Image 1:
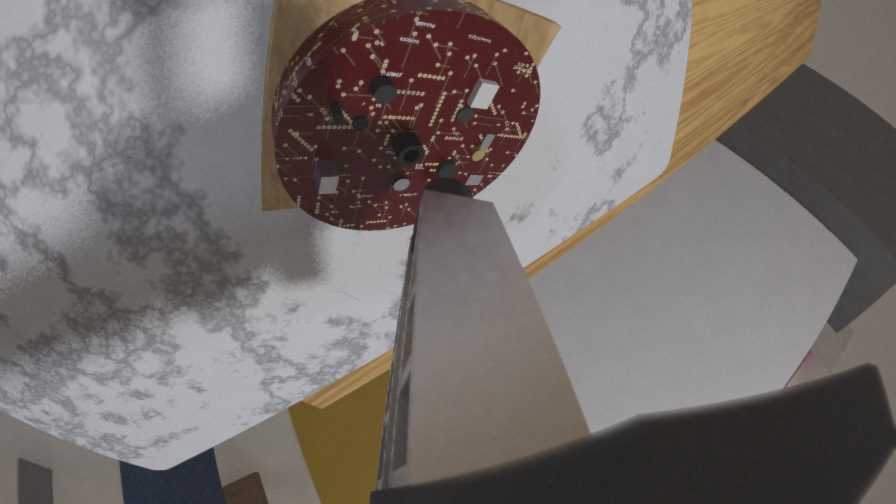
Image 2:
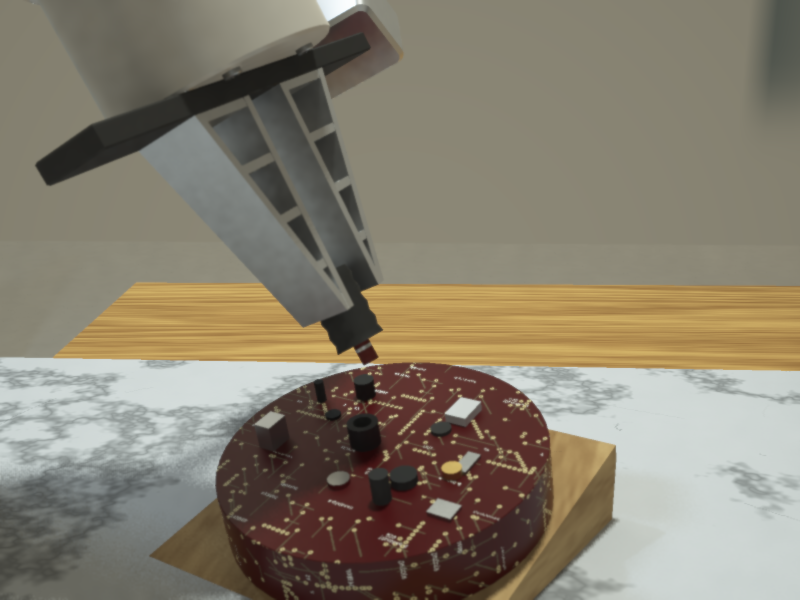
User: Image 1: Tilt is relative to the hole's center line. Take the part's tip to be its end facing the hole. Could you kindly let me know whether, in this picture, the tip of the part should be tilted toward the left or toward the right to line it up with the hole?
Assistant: The tip should be tilted toward the left.

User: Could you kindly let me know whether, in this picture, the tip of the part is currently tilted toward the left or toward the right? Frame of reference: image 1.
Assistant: The tip is tilted toward the right.

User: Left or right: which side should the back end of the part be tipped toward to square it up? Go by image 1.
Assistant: Right

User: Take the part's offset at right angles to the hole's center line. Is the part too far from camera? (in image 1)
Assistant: No

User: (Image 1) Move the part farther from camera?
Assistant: Yes

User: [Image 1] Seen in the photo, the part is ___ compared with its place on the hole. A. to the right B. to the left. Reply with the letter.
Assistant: A

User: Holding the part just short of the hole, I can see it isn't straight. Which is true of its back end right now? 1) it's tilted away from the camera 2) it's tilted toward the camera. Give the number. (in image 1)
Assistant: 2
